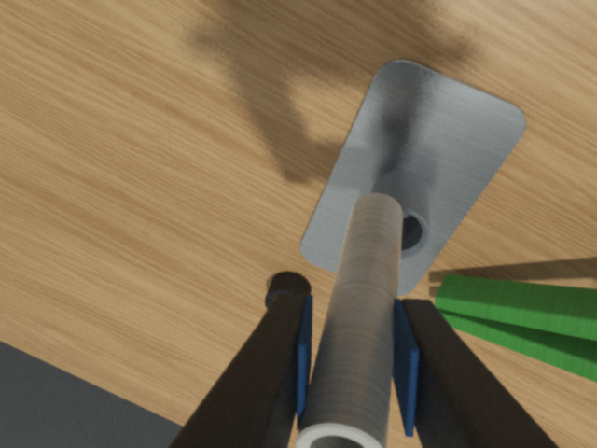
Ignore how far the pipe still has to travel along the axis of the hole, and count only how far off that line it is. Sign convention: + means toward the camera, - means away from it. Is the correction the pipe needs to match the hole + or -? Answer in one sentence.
The correction is -.
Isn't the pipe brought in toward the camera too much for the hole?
Yes
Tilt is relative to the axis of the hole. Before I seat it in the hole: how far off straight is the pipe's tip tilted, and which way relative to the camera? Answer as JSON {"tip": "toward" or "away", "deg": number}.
{"tip": "away", "deg": 4}
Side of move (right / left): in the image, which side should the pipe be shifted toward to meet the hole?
Right
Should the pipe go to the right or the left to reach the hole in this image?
The right
